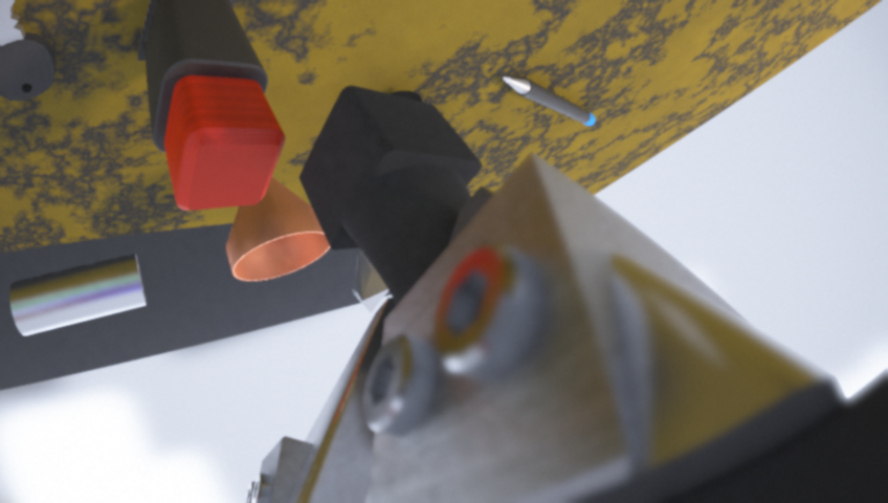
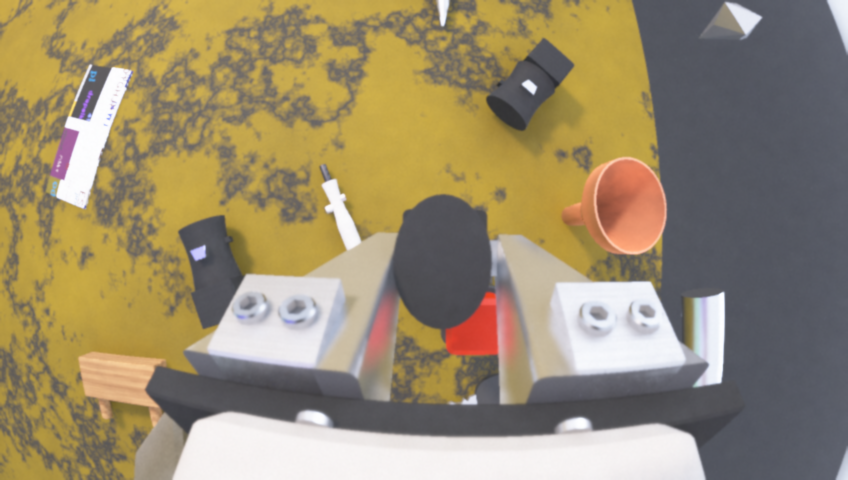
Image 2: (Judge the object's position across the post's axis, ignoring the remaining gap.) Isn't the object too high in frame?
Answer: Yes
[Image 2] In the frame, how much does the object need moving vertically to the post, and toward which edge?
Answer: 26.3 mm, toward the bottom edge
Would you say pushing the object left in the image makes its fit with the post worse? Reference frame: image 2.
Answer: Yes
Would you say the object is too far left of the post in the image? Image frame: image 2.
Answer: Yes
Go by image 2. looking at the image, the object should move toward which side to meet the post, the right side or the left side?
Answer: the right side
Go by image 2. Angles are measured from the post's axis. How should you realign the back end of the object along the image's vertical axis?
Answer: Tilt it up
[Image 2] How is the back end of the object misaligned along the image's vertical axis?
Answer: Tilted down
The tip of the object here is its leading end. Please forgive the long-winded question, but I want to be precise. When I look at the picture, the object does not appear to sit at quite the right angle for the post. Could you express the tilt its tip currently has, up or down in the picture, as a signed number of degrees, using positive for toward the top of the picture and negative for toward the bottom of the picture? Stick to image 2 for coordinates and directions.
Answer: +3.7°
